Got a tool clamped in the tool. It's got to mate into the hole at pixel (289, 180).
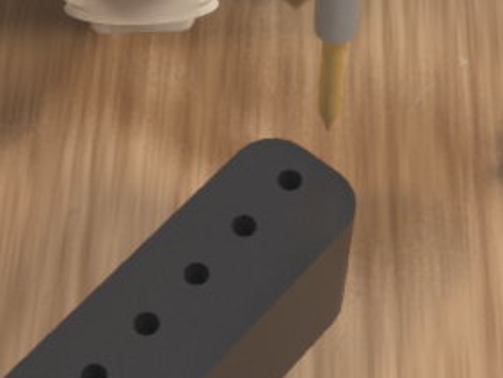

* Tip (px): (327, 128)
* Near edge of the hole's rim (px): (288, 190)
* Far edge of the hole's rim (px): (290, 169)
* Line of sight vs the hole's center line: 33.4°
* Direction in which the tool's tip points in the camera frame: [-0.03, 0.68, 0.74]
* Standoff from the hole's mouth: 10.1 mm
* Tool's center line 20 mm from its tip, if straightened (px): (333, 76)
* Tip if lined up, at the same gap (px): (291, 155)
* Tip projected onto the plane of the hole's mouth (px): (325, 153)
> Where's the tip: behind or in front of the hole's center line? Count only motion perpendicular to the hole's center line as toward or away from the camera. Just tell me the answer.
Behind
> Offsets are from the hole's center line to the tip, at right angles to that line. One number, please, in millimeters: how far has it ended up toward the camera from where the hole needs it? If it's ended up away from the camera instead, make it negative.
-8.3 mm
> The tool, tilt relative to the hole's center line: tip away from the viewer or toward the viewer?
Toward
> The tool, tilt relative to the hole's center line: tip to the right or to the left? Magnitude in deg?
1.1° right
